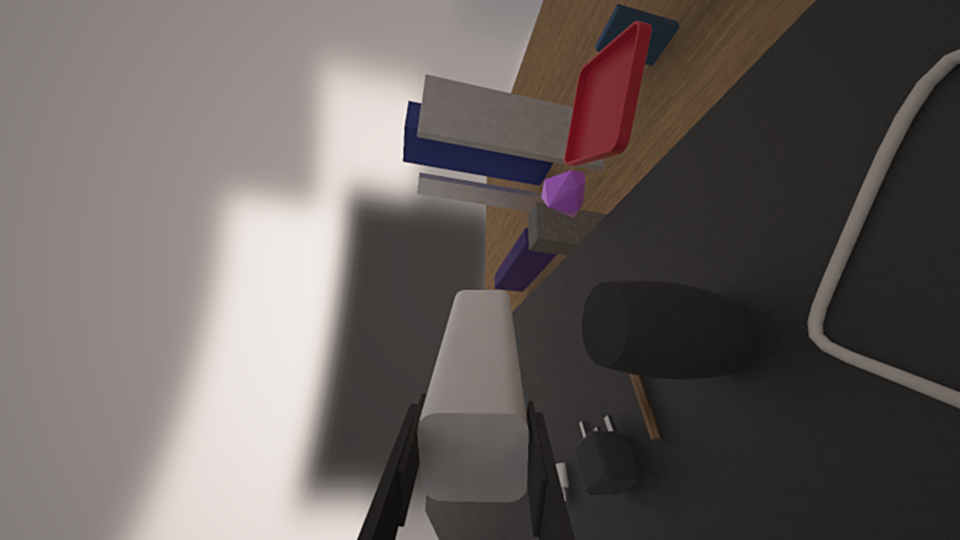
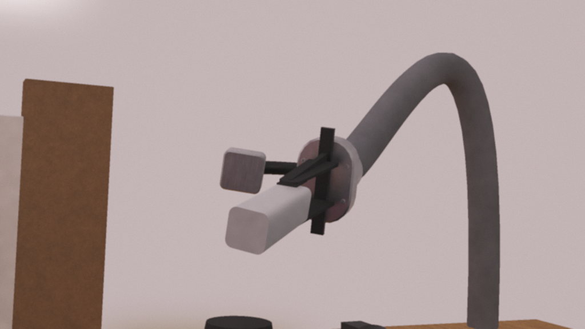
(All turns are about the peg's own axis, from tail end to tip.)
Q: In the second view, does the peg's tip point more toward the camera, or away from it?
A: toward
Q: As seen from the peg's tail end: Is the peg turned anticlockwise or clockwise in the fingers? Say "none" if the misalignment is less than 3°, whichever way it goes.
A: anticlockwise
